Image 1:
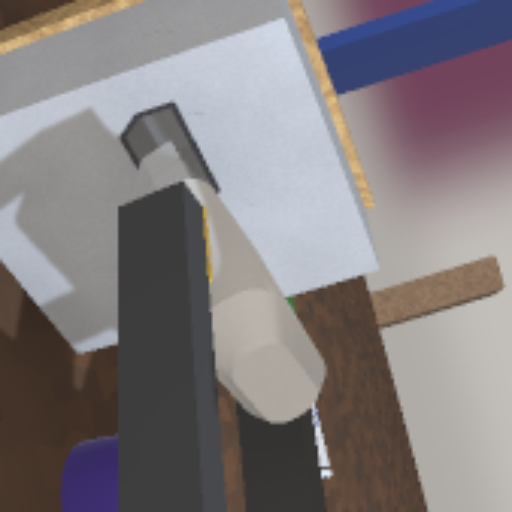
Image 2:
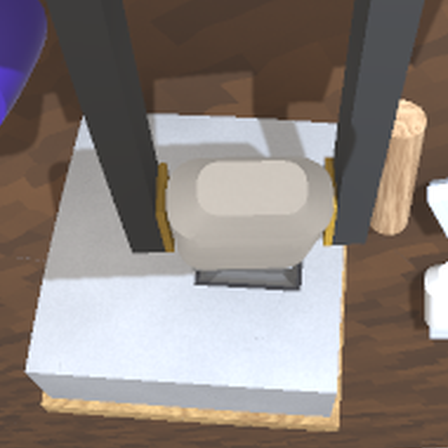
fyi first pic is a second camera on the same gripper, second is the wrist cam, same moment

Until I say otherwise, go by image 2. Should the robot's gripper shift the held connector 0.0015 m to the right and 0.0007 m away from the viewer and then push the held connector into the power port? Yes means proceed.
No. Swing the held connector's tail end 3 degrees to the left and 18 degrees away from the viewer, pivoting on its leading end. Twist it 7 degrees clockwise, as seen from its tail end. Then make that move, and guide it straight in.
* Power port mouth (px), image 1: (167, 158)
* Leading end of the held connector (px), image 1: (176, 195)
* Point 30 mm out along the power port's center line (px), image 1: (173, 282)
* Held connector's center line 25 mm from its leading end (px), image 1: (219, 277)
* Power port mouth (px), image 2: (249, 263)
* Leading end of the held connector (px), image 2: (241, 248)
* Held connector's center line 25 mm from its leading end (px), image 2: (245, 224)
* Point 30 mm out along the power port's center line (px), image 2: (245, 194)
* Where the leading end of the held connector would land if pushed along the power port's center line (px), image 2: (242, 266)
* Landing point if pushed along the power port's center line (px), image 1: (174, 162)
